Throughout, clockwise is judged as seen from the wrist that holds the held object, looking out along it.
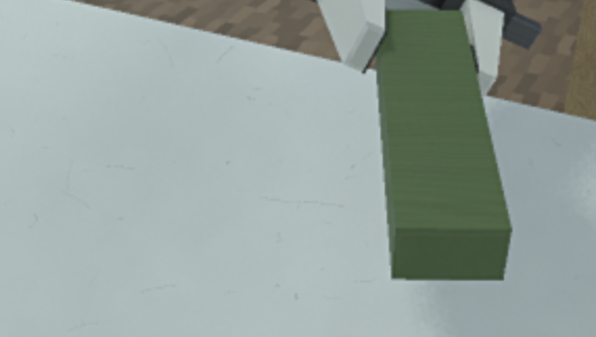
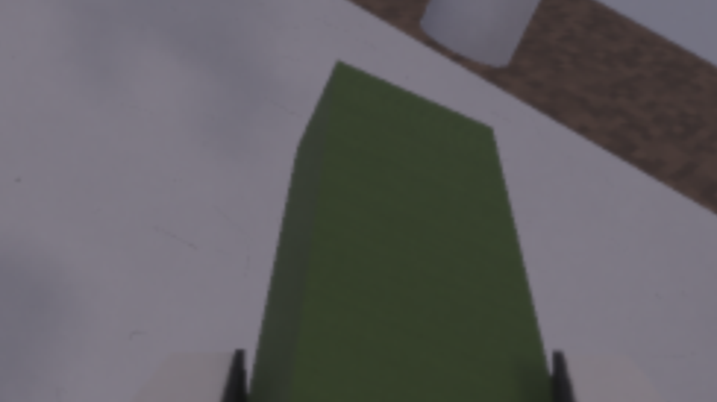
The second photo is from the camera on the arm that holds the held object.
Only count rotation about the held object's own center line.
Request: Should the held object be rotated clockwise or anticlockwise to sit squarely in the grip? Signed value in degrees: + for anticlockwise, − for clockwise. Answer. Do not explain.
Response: 24

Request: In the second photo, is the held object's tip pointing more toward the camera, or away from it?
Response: away
